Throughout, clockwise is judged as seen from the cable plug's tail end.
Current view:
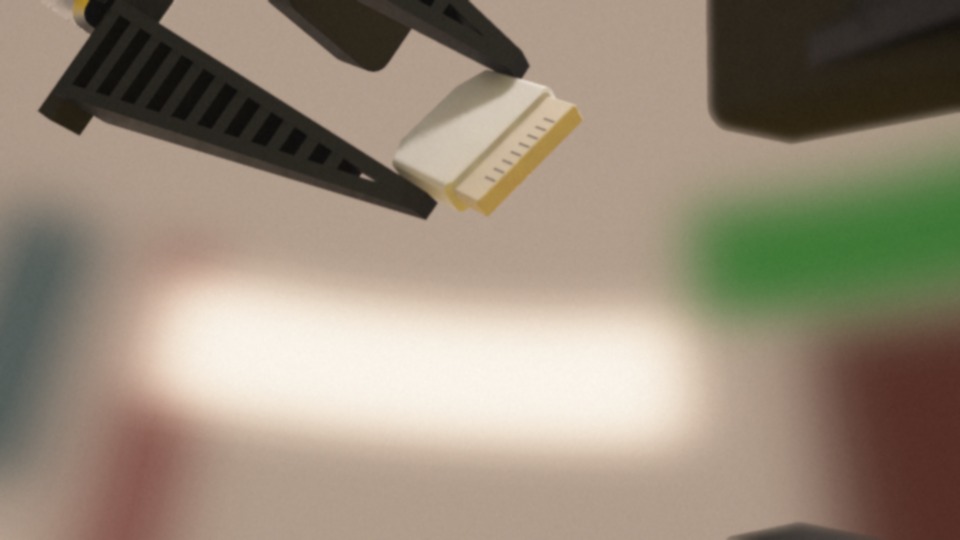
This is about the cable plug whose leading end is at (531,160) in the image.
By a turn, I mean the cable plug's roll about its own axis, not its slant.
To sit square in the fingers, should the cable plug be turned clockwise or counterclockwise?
Clockwise
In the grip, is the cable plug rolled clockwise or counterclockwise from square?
Counterclockwise
